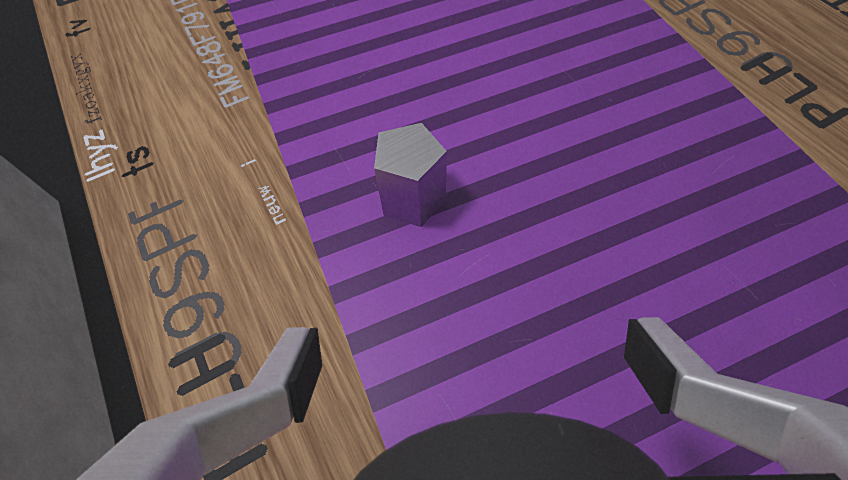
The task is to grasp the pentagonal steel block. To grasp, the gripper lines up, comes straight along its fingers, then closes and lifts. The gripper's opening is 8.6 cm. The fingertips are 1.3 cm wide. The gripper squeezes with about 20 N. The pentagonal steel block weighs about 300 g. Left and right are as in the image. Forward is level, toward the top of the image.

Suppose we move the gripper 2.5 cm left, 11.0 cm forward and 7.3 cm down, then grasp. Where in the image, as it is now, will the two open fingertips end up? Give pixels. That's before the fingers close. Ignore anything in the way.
(326, 184) and (489, 179)

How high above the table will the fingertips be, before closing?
2.4 cm

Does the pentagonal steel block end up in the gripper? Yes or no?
Yes
